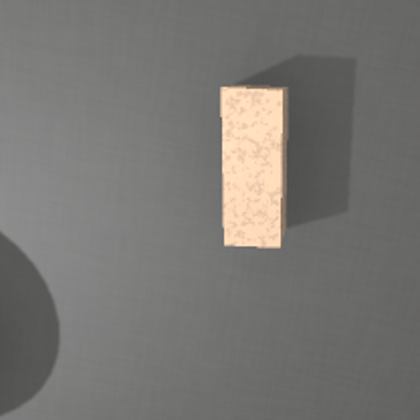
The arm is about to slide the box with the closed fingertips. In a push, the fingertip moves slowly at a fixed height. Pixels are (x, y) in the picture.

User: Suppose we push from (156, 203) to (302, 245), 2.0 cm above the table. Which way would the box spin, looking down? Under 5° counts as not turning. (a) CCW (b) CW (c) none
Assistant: a

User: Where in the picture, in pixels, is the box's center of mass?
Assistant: (256, 165)
